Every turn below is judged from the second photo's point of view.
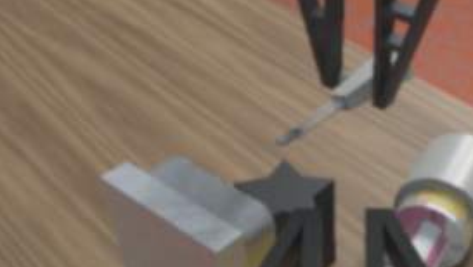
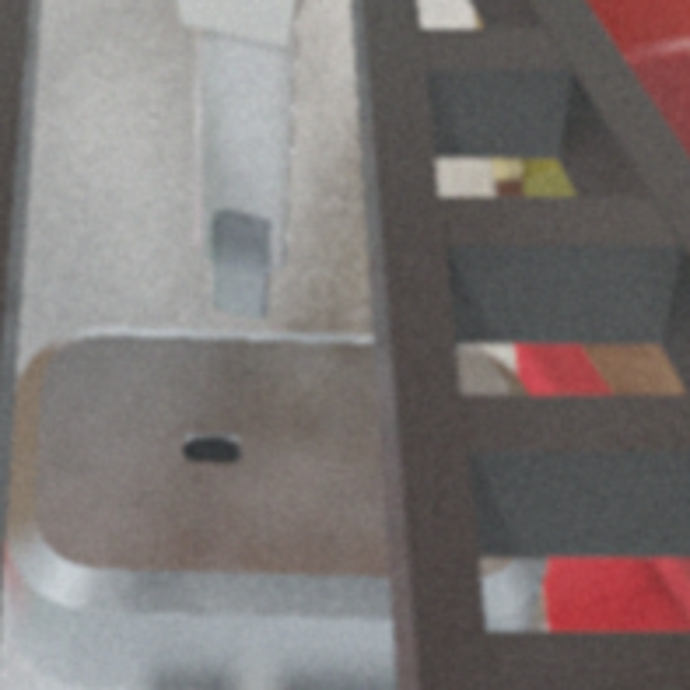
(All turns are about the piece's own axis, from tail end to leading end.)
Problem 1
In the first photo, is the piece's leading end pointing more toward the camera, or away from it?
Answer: toward

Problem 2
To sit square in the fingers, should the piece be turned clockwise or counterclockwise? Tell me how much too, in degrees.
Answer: counterclockwise, 17°

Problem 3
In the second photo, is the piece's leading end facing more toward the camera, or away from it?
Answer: away
